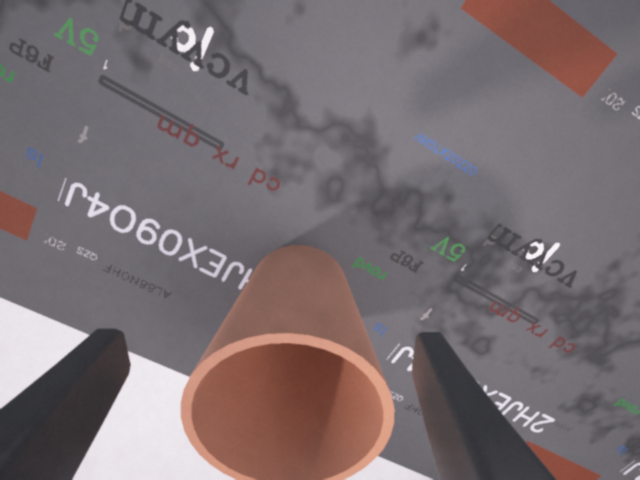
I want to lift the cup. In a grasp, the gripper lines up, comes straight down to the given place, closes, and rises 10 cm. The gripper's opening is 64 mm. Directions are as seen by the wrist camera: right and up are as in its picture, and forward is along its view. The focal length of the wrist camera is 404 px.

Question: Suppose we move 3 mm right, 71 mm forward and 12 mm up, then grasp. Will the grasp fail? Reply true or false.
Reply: true

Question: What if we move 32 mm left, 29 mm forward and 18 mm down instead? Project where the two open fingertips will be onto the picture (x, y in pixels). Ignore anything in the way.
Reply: [66, 383] and [283, 385]

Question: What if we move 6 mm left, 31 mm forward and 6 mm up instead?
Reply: [155, 302] and [368, 305]
